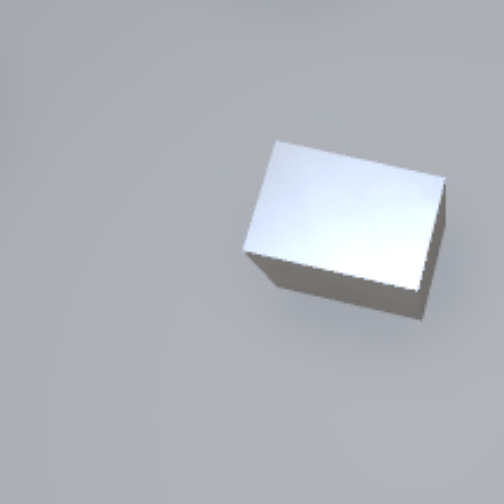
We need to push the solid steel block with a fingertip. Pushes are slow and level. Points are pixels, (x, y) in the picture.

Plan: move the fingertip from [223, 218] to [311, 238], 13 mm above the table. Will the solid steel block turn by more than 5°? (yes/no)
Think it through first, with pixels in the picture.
In the picture, it goes mostly right.
The center of mass is at [354, 237]. Projected to the push's height, it's at [359, 249].
The push's line passes through the center of mass.
Pushing right, through the center of mass, slides it with almost no turn.
Answer: no
